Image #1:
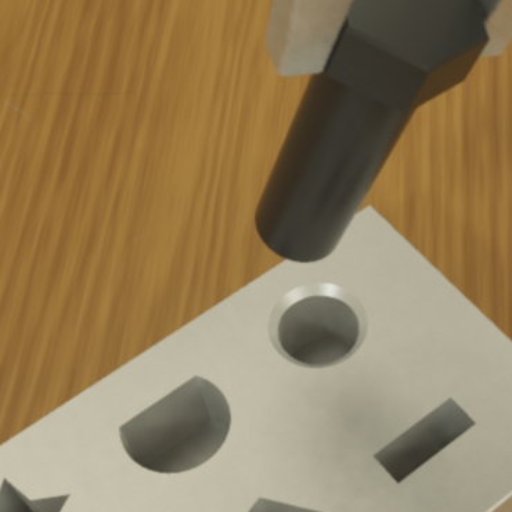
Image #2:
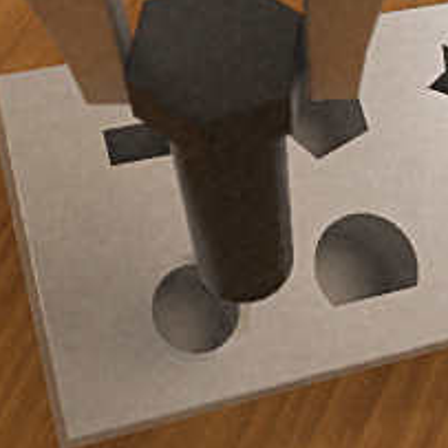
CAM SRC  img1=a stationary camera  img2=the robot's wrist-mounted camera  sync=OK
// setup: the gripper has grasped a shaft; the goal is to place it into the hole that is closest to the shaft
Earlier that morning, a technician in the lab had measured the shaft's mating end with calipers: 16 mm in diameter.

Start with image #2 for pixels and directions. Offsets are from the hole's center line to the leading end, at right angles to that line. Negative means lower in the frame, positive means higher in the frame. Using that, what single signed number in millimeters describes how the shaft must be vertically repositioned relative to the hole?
-1 mm

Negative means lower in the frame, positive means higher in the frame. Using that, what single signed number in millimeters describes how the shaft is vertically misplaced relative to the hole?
+1 mm

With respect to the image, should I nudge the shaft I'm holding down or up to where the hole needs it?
down

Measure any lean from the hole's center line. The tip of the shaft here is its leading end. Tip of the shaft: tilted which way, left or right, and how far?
16° to the right

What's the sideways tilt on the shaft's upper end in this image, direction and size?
Left, 16°

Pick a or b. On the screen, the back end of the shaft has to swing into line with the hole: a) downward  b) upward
a

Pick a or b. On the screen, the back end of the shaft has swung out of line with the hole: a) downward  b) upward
b

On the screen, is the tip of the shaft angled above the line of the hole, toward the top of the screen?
No

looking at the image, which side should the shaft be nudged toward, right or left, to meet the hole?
left

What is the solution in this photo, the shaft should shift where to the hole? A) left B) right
A
